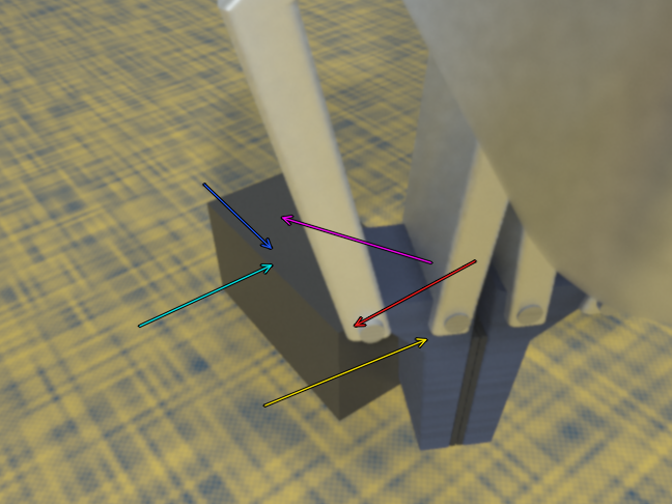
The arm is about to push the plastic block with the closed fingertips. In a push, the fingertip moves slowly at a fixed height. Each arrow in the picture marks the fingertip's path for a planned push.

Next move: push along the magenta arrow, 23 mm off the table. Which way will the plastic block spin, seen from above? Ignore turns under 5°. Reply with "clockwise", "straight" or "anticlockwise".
anticlockwise
